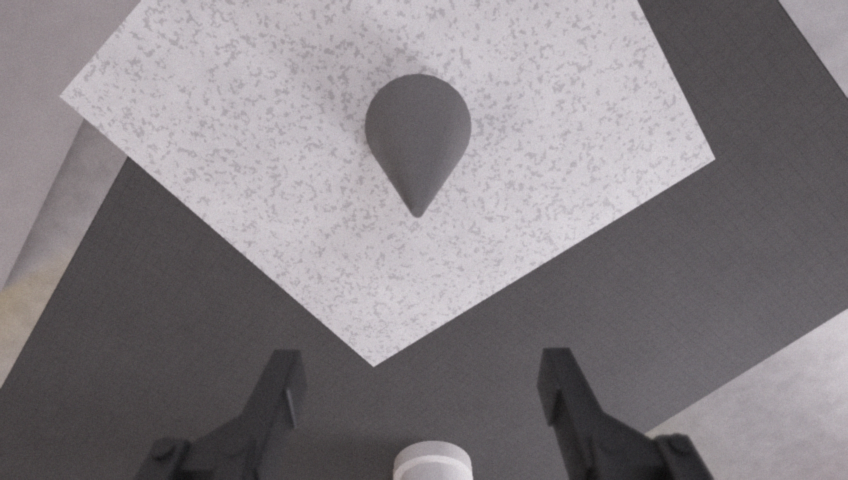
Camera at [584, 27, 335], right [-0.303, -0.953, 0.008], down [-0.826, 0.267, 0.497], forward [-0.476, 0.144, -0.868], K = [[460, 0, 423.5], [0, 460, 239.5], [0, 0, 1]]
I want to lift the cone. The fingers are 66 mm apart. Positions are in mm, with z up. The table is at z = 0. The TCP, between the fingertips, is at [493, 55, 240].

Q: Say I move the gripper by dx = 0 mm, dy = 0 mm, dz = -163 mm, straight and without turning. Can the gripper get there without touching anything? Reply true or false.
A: true

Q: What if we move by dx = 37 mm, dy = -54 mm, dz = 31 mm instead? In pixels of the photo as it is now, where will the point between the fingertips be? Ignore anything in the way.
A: [663, 276]

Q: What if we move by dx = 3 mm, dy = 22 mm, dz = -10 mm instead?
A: [350, 353]

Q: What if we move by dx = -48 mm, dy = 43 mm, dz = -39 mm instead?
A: [358, 403]

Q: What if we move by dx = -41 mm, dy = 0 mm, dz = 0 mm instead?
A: [460, 455]

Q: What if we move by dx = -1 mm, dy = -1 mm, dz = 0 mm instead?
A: [424, 369]

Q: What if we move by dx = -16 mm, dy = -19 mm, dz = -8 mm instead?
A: [495, 370]

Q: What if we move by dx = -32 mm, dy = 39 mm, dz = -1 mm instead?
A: [338, 461]

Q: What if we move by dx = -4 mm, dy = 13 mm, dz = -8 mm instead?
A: [385, 366]
